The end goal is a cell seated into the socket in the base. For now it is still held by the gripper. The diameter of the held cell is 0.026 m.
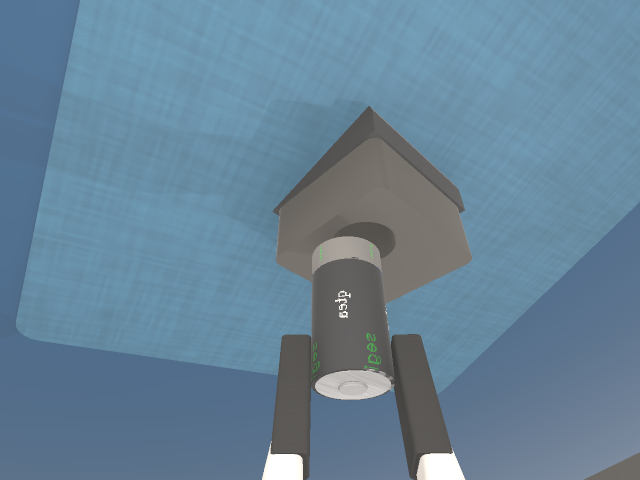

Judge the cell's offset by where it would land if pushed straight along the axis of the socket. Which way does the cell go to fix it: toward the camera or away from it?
Away from the camera, 4.8 mm.
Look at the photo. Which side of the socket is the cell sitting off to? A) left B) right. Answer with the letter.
A
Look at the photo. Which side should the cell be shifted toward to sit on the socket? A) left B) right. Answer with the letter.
B
